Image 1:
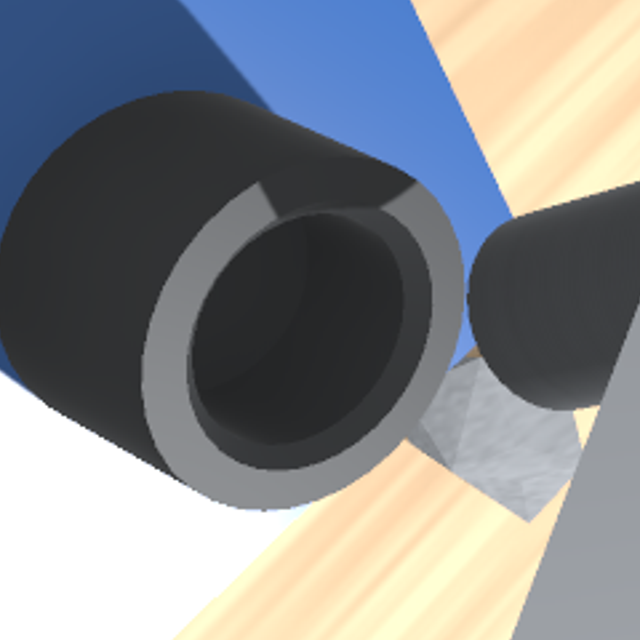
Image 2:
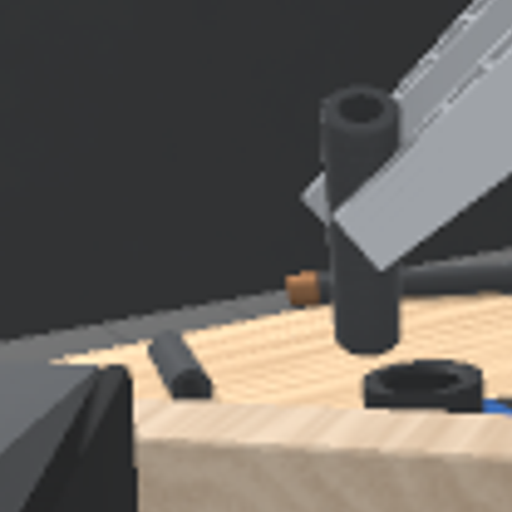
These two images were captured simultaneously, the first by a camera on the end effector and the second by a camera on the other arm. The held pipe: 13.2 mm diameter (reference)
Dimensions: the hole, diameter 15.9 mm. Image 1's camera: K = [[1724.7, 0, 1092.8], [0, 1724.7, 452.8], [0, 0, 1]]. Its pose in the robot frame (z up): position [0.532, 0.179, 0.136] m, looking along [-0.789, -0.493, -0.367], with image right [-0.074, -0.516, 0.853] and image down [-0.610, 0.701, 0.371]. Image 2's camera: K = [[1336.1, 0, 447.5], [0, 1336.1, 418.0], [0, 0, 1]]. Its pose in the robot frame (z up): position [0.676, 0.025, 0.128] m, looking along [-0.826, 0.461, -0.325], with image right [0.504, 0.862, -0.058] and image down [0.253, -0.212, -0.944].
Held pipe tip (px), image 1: (555, 311)
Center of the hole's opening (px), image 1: (317, 337)
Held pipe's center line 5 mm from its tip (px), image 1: (603, 300)
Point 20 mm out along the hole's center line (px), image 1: (546, 452)
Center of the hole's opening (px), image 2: (422, 377)
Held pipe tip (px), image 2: (368, 332)
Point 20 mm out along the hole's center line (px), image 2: (415, 278)
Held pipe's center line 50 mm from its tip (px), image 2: (361, 118)
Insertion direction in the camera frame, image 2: [0.06, 0.94, 0.32]
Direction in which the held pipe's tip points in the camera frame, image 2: [-0.02, 0.66, 0.75]
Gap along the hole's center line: 10.7 mm
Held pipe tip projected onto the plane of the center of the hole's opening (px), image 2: (372, 384)
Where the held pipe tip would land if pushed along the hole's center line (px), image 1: (439, 258)

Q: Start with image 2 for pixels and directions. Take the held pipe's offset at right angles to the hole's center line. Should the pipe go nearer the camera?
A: No

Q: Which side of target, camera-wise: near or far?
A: Near.

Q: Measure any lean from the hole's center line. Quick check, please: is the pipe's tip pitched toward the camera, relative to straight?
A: No

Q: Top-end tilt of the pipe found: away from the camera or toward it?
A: The top end is tilted 30° toward the camera.

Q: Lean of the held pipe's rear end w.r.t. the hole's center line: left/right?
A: Right

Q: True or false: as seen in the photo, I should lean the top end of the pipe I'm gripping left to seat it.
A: True

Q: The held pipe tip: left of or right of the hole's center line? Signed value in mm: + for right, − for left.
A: -9.9

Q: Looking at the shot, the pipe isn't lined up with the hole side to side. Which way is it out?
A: Left

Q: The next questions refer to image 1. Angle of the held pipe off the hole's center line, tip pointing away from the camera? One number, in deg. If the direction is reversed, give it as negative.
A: 21

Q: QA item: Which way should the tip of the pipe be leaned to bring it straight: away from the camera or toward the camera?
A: The tip should be leaned 21° toward the camera.
